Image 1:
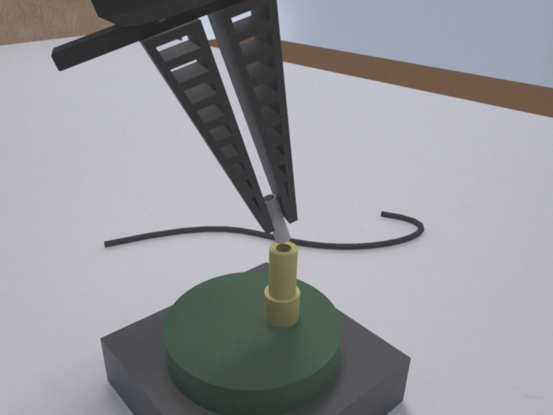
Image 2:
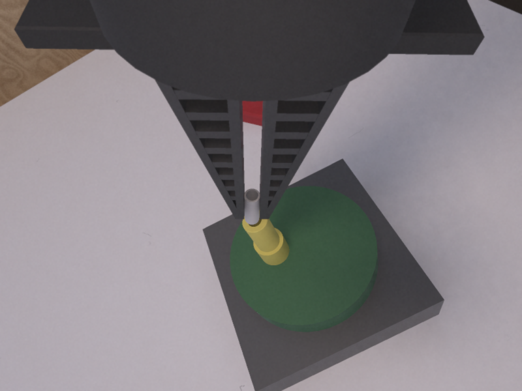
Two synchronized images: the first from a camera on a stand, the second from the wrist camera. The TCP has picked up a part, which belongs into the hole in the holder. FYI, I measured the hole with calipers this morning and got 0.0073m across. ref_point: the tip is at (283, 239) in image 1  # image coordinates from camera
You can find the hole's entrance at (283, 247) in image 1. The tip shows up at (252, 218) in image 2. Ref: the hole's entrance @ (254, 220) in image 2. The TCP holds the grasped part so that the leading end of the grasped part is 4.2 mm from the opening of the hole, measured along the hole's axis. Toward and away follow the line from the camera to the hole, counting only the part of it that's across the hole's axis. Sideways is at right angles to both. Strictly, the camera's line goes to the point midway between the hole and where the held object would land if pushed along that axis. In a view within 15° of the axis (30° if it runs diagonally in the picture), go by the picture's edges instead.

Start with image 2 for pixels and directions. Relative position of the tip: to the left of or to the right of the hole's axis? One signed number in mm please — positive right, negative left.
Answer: -0.5

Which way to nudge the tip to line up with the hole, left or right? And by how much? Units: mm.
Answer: 0.5 mm right

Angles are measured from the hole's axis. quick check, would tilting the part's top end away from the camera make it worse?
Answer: no

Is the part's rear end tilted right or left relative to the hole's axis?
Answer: right

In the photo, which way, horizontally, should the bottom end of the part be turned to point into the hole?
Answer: Right
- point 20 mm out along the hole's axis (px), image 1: (284, 209)
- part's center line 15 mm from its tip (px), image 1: (273, 212)
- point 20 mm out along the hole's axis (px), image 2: (241, 200)
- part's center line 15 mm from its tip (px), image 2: (252, 203)
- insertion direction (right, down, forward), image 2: [0.29, 0.52, 0.81]
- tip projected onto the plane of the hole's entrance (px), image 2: (254, 221)
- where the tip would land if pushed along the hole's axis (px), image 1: (282, 246)
